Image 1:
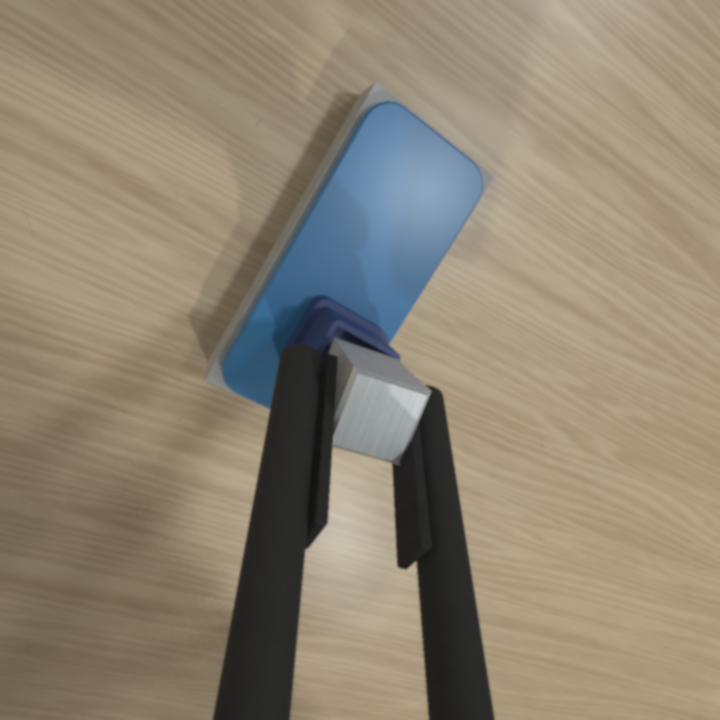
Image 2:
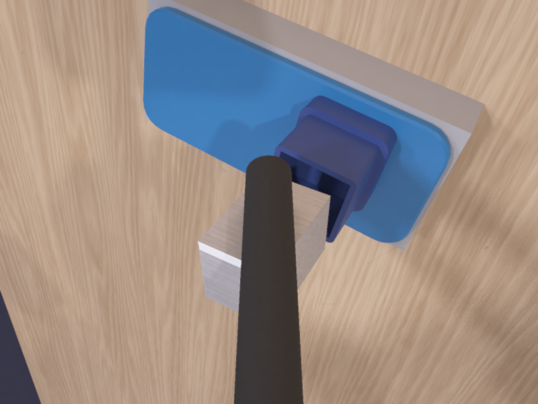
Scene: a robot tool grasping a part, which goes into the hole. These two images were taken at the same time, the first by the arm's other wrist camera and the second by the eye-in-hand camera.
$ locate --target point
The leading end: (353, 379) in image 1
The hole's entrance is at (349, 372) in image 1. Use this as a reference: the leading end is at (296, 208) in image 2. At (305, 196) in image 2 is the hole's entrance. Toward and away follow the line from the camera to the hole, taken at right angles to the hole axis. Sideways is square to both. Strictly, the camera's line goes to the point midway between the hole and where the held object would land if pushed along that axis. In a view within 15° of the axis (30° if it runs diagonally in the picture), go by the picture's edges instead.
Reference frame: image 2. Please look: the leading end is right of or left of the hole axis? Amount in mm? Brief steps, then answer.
Leading end at (296, 208), hole at (305, 196)
Gap along the axis ≈ 5.6 mm
Pushed straight in, it lands at (305, 196)
Its miss has a component of 0.3 px right
Scale that way ≈ 4.04 px/mm
Offset = 0.3 / 4.04 = 0.1 mm
Final answer: right, 0.1 mm

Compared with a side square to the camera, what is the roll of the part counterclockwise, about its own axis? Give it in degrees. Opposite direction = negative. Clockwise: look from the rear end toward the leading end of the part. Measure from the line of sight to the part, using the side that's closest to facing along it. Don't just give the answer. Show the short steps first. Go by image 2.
Across its leading end, its midline runs from (268, 198) to (325, 219)
Square to the camera, that would run from (271, 189) to (321, 228)
So it's rolled about 25° counterclockwise
Final answer: +25

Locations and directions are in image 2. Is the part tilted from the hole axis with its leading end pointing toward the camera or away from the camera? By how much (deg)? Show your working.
If it were straight, the part would be seen about 45° from end-on
It's seen about 49° from end-on
Its rear end leans 49 - 45 = 4° away from the camera, so its leading end points toward the camera
Final answer: toward, 4 degrees

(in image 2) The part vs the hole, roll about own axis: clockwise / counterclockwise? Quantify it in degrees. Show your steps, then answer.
Across its leading end, its midline runs from (268, 198) to (325, 219)
Matched to the hole, that would run from (268, 194) to (324, 223)
So it's rolled about 11° counterclockwise
Final answer: counterclockwise, 11 degrees

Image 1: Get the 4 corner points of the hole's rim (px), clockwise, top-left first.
(337, 325), (395, 358), (359, 415), (301, 386)

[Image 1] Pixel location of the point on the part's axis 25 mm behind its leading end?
(375, 414)

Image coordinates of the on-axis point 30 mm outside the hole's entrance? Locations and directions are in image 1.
(380, 418)

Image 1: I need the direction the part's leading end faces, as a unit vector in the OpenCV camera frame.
[-0.20, -0.25, 0.95]

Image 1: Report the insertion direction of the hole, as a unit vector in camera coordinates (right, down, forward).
[-0.25, -0.30, 0.92]

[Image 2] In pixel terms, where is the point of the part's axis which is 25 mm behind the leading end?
(241, 279)

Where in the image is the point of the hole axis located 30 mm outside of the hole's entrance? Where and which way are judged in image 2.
(245, 273)

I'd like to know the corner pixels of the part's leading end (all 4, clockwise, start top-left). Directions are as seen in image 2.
(268, 173), (327, 195), (323, 242), (268, 220)

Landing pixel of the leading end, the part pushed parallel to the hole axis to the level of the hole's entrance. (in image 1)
(349, 372)
